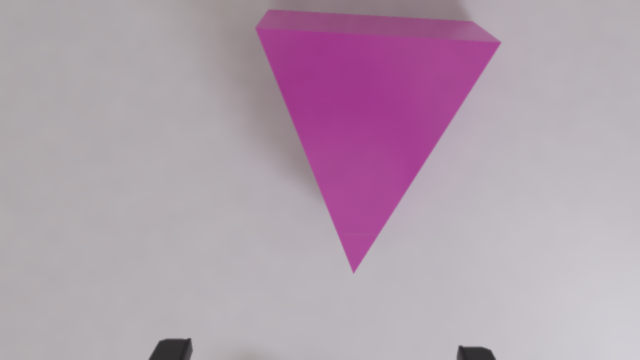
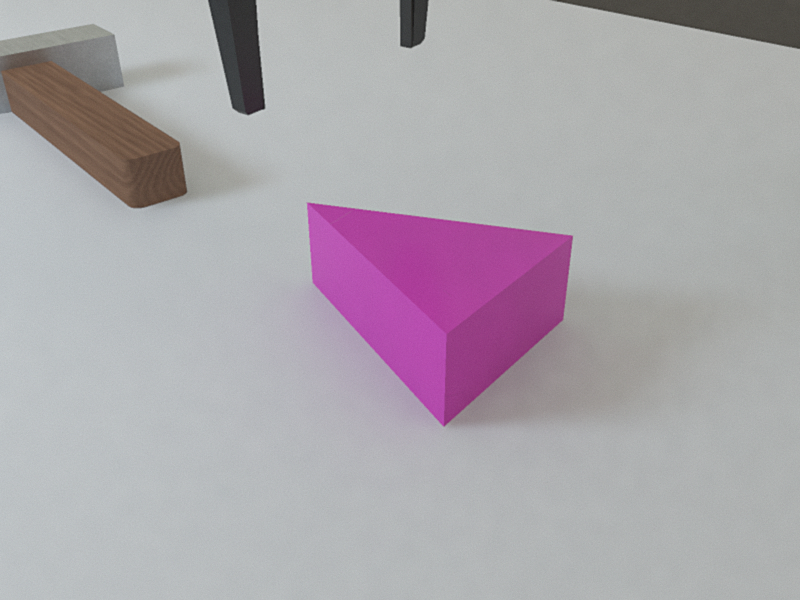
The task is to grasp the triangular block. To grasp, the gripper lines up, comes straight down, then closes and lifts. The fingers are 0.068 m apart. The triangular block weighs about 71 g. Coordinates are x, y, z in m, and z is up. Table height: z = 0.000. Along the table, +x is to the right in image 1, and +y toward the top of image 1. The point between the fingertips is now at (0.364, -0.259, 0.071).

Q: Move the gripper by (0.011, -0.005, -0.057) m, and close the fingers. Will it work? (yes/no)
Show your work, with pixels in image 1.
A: Open fingertips: (264, 234) and (452, 239)
Their height above the table: 0.014 m
Way in: clear.
The fingers overlap it by 0.017 m from their tips.
Width at the pads: 0.004 m
Once gripped, the pads press on it about 20° from head-on.
Weight: about 71 g
Center of mass: (365, 110), 0.049 m horizontally from the middle of where it's gripped
The pads can hold that.
Answer: yes
